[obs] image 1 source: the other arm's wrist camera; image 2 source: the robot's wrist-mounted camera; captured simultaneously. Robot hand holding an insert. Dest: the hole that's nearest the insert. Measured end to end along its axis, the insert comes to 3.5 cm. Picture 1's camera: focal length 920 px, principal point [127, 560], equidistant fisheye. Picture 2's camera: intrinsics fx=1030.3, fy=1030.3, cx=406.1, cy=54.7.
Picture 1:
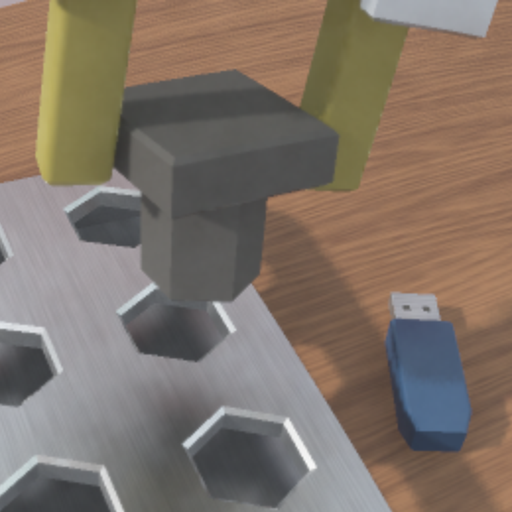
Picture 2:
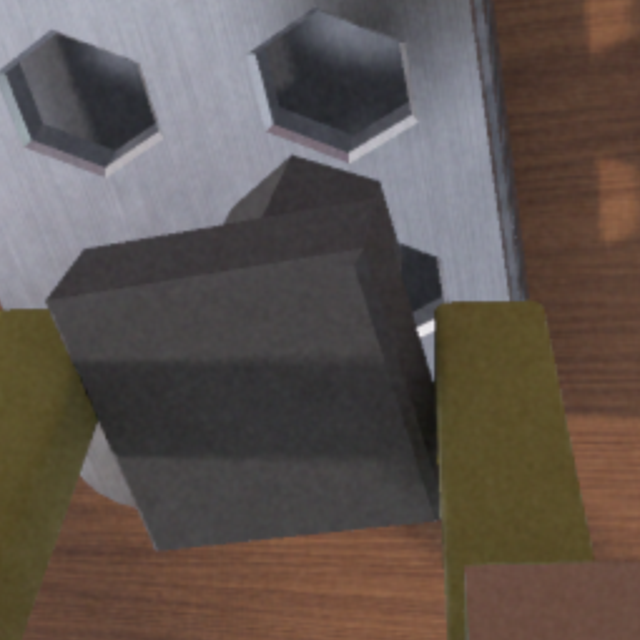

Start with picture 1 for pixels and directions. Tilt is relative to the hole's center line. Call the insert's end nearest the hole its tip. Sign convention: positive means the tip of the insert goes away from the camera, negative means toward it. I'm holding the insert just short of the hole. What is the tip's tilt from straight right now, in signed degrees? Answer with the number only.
-8

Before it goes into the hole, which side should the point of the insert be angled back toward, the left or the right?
It should be angled back toward the left.

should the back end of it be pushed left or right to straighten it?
right

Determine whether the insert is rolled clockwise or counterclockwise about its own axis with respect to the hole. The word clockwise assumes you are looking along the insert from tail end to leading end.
Counterclockwise

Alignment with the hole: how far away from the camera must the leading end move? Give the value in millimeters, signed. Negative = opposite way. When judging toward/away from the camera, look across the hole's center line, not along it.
7.6

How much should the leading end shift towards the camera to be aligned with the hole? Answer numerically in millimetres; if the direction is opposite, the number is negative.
-7.6
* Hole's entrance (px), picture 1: [175, 320]
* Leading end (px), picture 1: [200, 274]
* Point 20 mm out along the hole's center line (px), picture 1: [182, 249]
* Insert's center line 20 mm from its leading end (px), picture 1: [205, 183]
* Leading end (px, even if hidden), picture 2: [318, 230]
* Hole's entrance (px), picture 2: [332, 88]
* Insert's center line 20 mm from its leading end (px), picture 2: [283, 325]
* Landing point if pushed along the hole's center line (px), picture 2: [344, 138]
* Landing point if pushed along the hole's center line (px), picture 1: [191, 347]

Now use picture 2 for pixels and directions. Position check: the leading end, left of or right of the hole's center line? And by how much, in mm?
3.6 mm right

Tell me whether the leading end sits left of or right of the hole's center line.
Right

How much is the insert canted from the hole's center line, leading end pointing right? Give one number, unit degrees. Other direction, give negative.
3

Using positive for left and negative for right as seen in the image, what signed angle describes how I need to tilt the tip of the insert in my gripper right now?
3°
